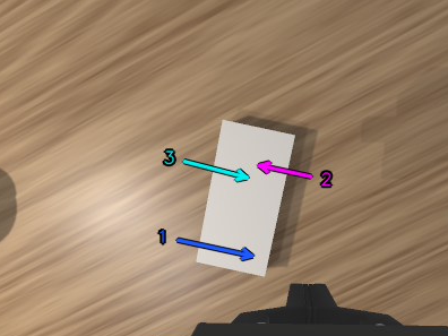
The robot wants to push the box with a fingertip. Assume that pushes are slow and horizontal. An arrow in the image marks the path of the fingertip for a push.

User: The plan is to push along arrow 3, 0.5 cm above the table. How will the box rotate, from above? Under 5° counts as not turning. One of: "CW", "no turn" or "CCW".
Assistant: CW
